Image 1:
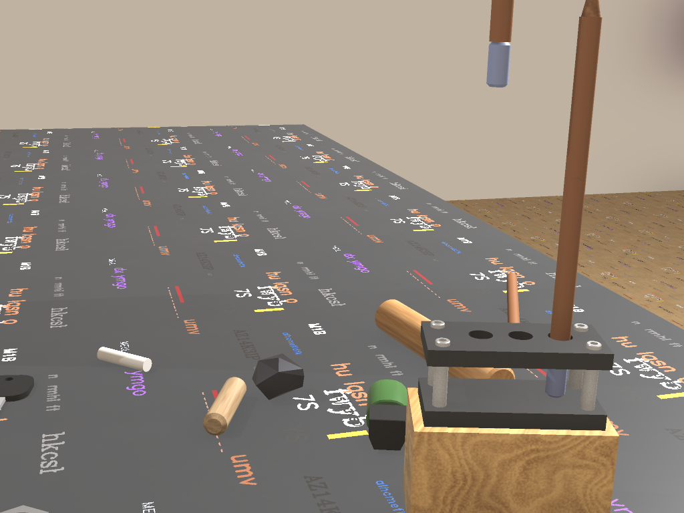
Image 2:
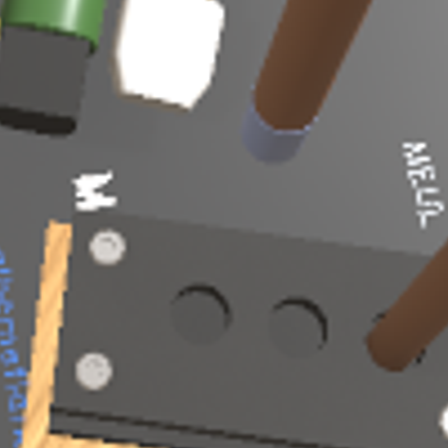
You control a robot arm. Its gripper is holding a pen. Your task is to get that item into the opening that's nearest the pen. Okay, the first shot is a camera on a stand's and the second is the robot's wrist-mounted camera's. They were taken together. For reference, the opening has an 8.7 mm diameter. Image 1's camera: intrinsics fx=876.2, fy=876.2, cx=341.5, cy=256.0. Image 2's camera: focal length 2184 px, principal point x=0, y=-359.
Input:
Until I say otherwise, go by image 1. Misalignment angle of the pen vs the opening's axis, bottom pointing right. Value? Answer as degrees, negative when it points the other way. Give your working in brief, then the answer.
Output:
Bottom at x=496, y=86
20 mm back along its center line: x=501, y=24
If it were straight, that would be at x=501, y=24
The difference has a component of 0.0 px right
At about 3.1 px/mm, that's 0.0 / 3.1 = 0.0 mm
Its top leans asin(0.0 / 20) = 0° that way
So: 0

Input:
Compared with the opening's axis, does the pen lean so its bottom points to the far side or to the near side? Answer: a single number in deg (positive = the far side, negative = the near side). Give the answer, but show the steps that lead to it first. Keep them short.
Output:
If it were straight, the pen would be seen about 85° from end-on
It's seen about 85° from end-on
Its top leans 85 - 85 = 0°
So: 0

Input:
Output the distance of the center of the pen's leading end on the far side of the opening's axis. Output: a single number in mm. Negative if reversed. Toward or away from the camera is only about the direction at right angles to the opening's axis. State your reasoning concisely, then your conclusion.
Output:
Bottom at x=496, y=86, opening at x=480, y=334
Gap along the axis ≈ 86.6 mm
Pushed straight in, it lands at x=480, y=330
Its miss has a component of 3.9 px to the far side
Scale that way ≈ 0.98 px/mm
Offset = 3.9 / 0.98 = 4.0 mm
So: 4.0

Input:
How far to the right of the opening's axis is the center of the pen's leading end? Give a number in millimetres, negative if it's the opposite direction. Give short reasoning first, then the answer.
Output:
Bottom at x=496, y=86, opening at x=480, y=334
Gap along the axis ≈ 86.6 mm
Pushed straight in, it lands at x=480, y=330
Its miss has a component of 0.6 px left
Scale that way ≈ 2.83 px/mm
Offset = 0.6 / 2.83 = 0.2 mm
So: -0.2
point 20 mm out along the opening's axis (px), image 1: x=484, y=281
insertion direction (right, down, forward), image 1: [-0.02, 0.96, 0.28]
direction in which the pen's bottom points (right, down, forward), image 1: [-0.02, 0.96, 0.28]
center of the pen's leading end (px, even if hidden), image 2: x=271, y=134
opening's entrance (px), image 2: x=200, y=314
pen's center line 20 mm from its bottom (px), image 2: x=293, y=84
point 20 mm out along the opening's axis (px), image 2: x=212, y=287
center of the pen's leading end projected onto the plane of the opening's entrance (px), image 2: x=206, y=287
